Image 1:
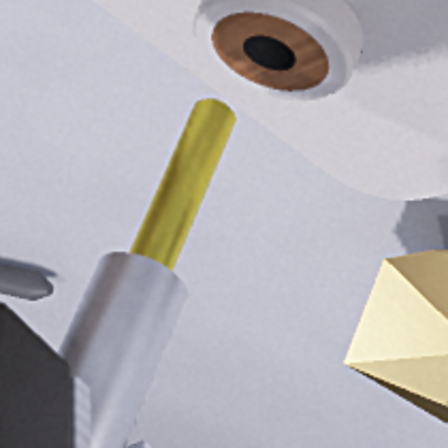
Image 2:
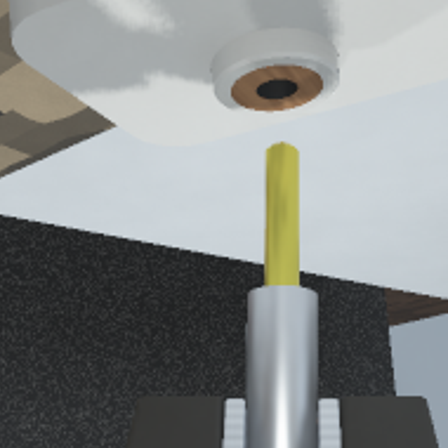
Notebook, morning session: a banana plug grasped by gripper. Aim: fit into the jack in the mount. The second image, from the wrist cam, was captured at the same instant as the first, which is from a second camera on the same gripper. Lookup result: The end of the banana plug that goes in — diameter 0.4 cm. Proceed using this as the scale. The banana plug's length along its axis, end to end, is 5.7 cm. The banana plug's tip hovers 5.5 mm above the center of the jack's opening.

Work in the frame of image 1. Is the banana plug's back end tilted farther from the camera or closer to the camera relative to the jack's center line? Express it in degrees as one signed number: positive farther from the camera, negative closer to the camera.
-7
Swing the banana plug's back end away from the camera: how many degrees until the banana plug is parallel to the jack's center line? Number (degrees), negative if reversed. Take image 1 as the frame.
7
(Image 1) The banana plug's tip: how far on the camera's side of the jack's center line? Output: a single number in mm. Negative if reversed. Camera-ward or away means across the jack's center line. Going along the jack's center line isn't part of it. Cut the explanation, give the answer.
-2.2
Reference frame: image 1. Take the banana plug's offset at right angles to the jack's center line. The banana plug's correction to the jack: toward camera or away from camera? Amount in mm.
Toward camera, 2.2 mm.
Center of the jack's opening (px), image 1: (269,53)
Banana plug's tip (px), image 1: (216,109)
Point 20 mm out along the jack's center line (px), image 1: (184,255)
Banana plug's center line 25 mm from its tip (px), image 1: (111,353)
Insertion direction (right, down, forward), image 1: [0.39, -0.90, 0.21]
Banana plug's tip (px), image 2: (282,147)
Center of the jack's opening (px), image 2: (277,89)
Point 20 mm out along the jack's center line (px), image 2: (293,261)
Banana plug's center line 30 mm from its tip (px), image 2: (282,400)
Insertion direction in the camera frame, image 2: [-0.09, -0.99, 0.08]
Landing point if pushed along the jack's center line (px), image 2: (277,102)
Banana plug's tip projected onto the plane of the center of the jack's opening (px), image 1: (239,56)
